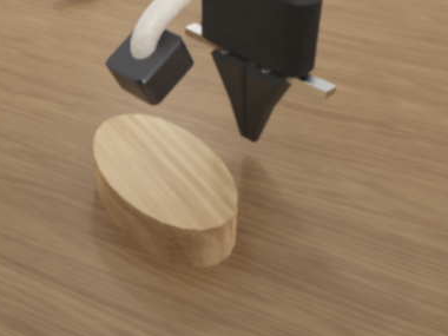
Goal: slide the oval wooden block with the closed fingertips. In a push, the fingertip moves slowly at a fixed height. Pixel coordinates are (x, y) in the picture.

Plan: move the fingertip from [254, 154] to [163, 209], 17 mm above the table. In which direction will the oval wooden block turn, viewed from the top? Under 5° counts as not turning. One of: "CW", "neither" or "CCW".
CW
